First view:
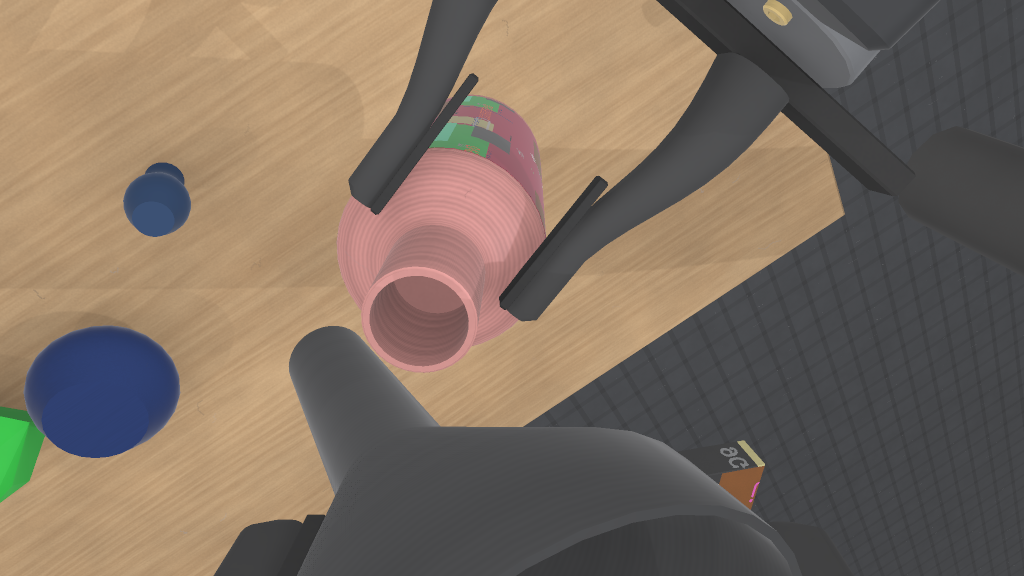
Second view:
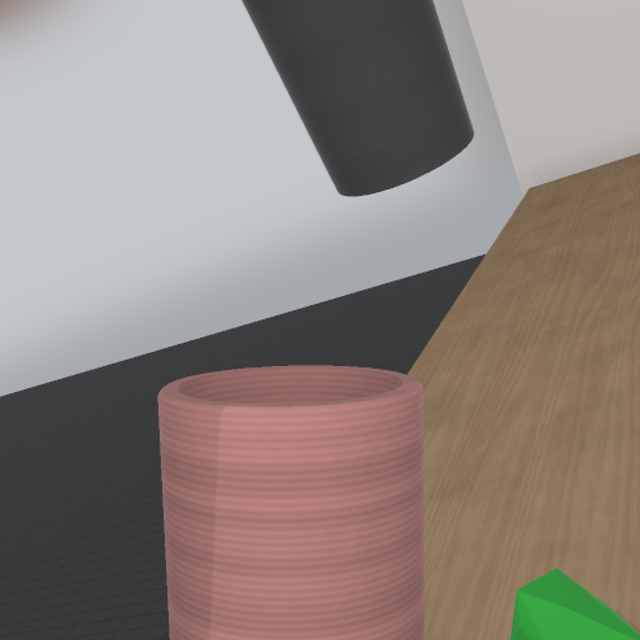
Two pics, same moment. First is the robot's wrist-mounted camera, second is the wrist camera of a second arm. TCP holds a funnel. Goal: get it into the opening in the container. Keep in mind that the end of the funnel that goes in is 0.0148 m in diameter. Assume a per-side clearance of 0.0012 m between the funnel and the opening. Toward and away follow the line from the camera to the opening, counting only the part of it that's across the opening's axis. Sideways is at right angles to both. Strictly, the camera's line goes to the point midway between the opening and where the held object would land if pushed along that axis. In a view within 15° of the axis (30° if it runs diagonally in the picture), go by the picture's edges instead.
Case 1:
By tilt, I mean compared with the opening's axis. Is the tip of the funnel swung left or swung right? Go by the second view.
It's swung right.

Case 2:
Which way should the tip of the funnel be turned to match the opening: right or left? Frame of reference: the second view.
Left

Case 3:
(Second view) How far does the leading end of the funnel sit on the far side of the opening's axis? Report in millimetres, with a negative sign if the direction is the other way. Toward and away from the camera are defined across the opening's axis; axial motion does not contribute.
+6.4

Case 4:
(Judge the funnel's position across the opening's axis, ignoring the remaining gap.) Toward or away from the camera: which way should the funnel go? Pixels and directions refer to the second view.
Toward the camera

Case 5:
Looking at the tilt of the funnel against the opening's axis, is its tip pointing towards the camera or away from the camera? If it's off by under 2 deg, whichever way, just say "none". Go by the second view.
away

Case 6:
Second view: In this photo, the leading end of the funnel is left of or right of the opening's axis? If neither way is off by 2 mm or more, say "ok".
right

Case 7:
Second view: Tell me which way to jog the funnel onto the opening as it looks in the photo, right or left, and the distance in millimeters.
Left, 9.3 millimeters

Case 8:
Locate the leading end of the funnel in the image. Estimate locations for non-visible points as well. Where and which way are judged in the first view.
(328, 361)

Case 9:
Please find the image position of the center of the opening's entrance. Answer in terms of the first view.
(419, 322)

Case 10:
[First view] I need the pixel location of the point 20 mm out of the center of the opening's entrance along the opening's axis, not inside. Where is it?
(399, 379)

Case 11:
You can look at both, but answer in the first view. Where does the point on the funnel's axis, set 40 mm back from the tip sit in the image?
(427, 522)

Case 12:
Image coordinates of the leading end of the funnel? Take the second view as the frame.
(404, 160)

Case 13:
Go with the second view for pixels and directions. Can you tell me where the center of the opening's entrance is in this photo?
(290, 383)

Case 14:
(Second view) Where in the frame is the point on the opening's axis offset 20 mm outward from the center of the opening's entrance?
(283, 116)

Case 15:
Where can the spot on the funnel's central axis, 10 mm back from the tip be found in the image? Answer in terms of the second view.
(356, 41)

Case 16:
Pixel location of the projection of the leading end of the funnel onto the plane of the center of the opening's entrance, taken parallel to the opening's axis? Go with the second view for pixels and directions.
(406, 369)

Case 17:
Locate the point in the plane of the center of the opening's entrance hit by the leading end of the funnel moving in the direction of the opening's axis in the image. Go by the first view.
(354, 315)

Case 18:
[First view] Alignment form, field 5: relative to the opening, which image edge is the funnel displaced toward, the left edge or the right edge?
Left edge
